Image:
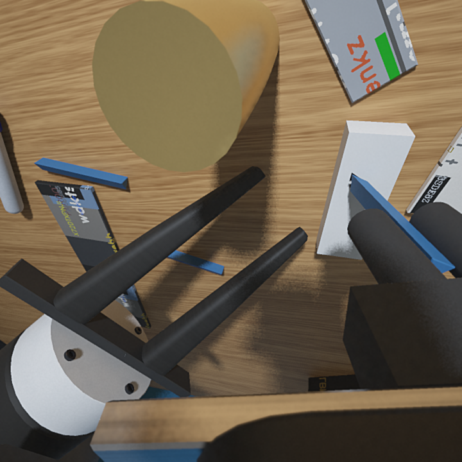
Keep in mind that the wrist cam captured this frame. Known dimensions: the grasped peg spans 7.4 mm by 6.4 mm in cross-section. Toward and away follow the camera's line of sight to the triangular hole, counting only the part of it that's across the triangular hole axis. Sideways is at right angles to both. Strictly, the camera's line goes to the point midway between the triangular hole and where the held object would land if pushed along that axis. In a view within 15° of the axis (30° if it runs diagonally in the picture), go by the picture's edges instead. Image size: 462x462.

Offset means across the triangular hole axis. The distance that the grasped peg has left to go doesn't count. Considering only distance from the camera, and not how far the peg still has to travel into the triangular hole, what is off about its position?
It is too close to the camera

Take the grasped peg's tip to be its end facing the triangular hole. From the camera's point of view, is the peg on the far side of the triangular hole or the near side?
The near side

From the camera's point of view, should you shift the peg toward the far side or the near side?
The far side

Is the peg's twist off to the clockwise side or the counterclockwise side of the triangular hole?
counterclockwise

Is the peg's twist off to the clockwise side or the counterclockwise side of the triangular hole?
counterclockwise

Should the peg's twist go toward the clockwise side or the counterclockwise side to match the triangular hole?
clockwise

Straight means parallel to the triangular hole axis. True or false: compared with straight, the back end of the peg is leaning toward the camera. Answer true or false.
true

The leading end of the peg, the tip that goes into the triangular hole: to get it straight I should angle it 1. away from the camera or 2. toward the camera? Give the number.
2

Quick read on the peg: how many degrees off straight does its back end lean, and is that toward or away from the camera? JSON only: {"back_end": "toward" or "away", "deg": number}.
{"back_end": "toward", "deg": 3}

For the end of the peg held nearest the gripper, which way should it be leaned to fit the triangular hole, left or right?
left

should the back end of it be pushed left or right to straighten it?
left

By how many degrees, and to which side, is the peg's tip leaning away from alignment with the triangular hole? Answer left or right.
14 degrees, left
